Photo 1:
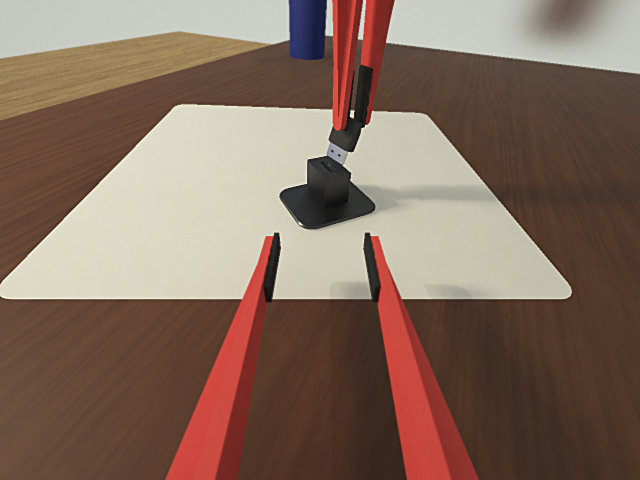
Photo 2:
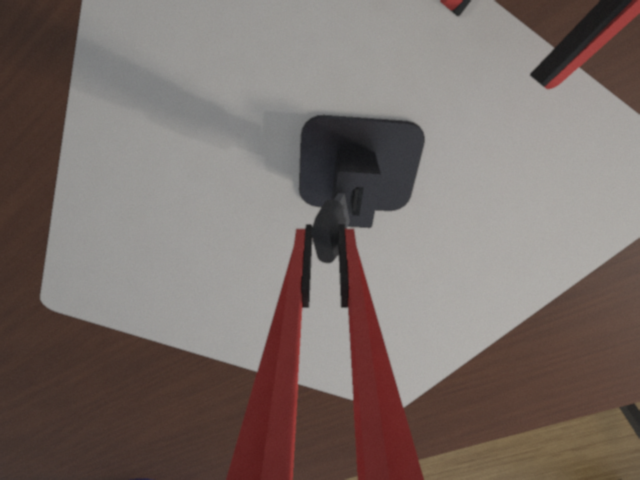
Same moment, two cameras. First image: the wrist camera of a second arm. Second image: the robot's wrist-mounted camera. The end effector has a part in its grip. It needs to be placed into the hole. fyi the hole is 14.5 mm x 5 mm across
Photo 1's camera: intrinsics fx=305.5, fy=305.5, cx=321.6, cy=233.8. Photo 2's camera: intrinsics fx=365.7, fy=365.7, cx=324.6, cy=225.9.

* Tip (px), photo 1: [335, 159]
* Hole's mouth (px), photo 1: [328, 166]
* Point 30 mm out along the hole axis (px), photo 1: [331, 118]
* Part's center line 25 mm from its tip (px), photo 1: [349, 120]
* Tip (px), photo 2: [342, 207]
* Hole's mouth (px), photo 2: [355, 201]
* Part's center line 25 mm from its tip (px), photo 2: [323, 243]
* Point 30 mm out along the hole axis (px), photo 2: [361, 247]
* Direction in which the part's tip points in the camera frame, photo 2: [0.31, -0.56, 0.77]
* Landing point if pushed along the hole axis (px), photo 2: [341, 203]
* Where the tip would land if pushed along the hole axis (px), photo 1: [335, 163]
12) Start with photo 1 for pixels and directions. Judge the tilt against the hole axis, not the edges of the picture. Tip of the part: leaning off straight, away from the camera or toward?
Toward
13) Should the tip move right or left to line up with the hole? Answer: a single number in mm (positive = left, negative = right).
4.1
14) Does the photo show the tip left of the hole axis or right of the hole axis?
Right
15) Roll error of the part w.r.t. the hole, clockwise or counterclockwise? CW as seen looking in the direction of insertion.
Counterclockwise
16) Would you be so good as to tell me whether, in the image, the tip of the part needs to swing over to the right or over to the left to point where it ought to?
It needs to swing 14.9° over to the right.
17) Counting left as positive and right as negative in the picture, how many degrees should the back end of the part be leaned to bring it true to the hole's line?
14.9°
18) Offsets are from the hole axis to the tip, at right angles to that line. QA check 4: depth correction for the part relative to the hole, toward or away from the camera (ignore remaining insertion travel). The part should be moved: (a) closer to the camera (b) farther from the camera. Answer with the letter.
a
